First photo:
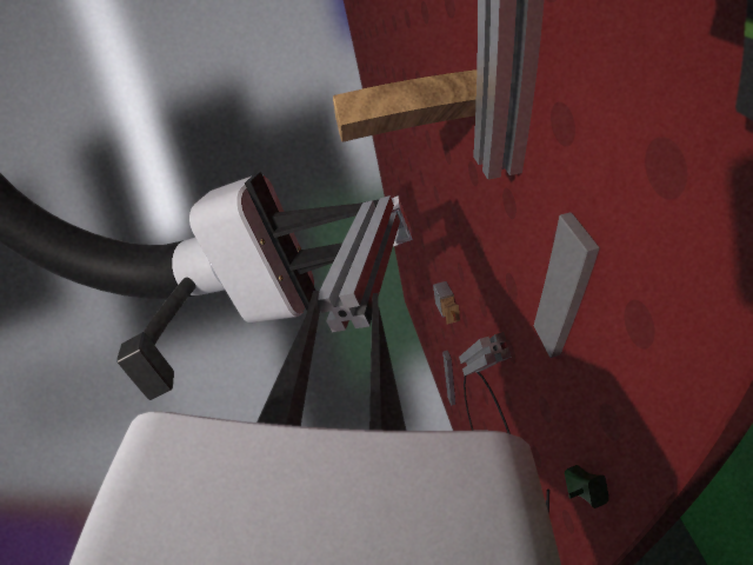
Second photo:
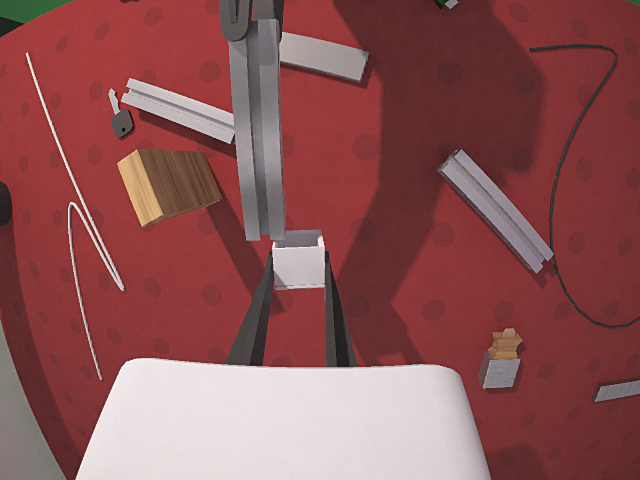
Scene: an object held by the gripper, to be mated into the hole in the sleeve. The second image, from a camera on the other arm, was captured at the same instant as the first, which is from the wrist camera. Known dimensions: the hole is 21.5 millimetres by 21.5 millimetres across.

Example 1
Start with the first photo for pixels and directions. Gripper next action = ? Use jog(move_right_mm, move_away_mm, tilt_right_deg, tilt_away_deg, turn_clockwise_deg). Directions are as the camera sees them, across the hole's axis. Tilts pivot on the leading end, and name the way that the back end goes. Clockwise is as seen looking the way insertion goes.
jog(4.5, 15.9, 10, -4, -2)
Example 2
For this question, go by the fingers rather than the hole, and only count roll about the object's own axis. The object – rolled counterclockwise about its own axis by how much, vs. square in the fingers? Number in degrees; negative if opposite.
23
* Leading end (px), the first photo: [381, 212]
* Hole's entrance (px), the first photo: [388, 230]
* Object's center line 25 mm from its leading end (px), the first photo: [374, 229]
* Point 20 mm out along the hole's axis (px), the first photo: [389, 242]
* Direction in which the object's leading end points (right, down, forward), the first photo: [0.18, -0.58, 0.79]
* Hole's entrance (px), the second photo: [298, 238]
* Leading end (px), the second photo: [267, 230]
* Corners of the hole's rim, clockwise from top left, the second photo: [278, 232], [316, 231], [319, 245], [277, 247]
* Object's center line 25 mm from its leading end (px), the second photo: [263, 187]
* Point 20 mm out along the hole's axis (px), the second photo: [296, 202]
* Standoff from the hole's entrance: 5.1 mm
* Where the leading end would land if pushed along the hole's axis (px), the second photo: [267, 239]
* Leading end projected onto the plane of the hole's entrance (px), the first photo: [381, 209]
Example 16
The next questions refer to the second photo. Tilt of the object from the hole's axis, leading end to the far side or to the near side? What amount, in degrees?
Far side, 11°
